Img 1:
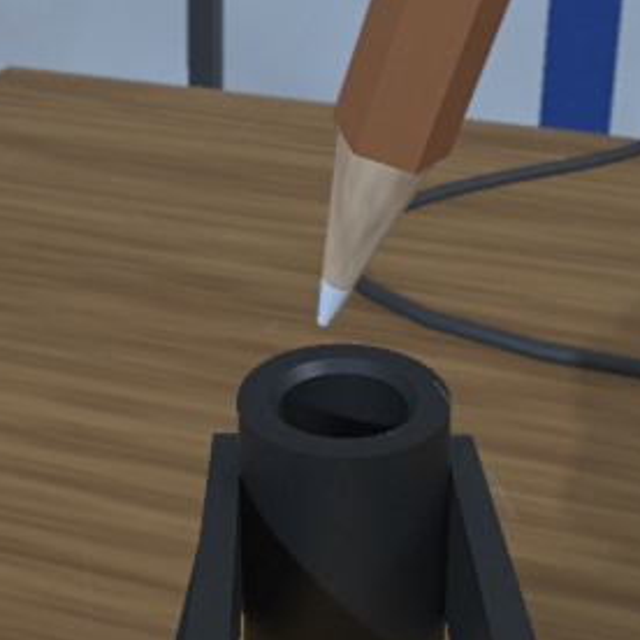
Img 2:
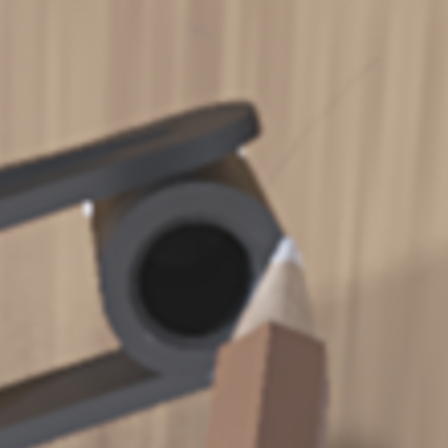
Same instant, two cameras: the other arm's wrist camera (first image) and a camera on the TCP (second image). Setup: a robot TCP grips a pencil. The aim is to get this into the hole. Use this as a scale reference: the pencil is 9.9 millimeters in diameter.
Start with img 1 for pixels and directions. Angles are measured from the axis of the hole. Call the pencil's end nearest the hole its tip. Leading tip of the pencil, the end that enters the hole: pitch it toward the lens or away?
Toward the lens
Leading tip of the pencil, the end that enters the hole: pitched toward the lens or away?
Away
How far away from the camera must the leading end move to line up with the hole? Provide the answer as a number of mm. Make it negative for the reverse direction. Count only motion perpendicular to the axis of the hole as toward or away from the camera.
-8.5
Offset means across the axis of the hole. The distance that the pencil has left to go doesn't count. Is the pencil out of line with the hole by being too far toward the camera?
No
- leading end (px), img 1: (323, 322)
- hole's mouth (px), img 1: (343, 396)
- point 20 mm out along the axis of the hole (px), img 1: (343, 169)
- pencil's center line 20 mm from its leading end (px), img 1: (389, 138)
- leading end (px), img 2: (289, 243)
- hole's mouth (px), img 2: (197, 282)
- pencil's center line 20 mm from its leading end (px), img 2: (275, 369)
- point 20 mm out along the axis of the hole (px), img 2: (213, 336)
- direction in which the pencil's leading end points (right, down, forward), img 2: [0.17, -0.67, 0.72]
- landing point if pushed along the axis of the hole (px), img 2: (287, 238)
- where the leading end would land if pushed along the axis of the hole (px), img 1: (323, 344)
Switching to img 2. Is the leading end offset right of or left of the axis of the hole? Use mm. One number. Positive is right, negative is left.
7.7
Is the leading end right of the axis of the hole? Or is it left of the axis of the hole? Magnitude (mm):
right, 7.7 mm
